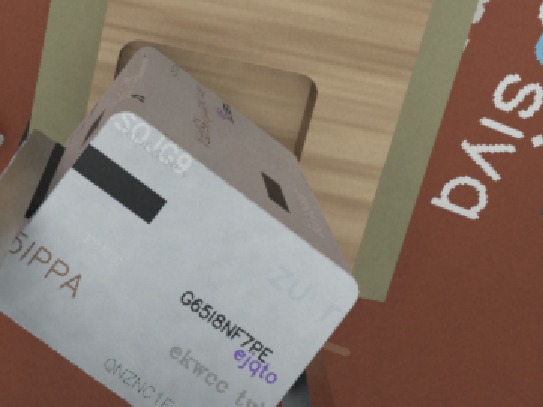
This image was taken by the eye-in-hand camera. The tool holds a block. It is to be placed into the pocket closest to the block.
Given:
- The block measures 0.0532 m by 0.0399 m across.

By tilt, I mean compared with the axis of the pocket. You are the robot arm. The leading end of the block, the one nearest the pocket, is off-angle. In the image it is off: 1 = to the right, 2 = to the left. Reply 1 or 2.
2
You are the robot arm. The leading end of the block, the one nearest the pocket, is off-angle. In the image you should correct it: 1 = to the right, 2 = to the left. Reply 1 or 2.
1
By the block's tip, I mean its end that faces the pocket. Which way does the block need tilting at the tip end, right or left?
Right
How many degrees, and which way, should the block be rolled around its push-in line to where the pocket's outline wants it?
26° counterclockwise.
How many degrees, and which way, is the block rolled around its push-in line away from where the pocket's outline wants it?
26° clockwise.
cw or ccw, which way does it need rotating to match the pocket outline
ccw
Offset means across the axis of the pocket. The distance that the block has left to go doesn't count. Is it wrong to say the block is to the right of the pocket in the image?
Yes
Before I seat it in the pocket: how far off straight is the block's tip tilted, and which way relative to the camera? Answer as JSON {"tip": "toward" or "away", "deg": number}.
{"tip": "away", "deg": 12}
